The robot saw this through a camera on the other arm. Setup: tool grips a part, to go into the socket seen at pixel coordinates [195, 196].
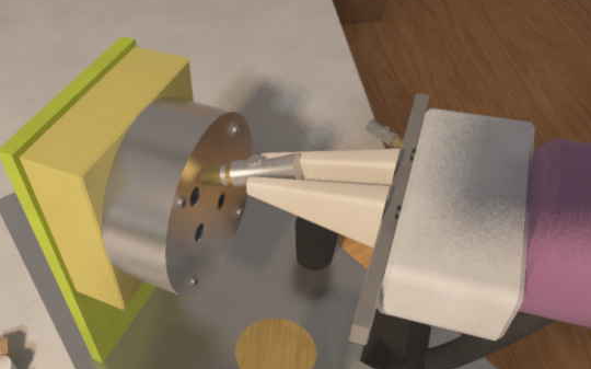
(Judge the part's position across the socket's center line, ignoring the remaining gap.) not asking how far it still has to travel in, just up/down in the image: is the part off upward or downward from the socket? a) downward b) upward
b
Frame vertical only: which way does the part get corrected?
Toward the bottom
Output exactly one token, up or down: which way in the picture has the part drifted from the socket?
up
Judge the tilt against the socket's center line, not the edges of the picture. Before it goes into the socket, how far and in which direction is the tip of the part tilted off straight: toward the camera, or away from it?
5° away from the camera
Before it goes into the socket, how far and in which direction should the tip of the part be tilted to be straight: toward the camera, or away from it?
5° toward the camera
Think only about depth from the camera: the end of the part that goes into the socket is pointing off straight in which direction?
Away from the camera
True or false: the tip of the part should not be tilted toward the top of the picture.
False
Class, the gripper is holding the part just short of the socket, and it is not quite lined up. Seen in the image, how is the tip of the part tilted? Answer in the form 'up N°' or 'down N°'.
down 20°
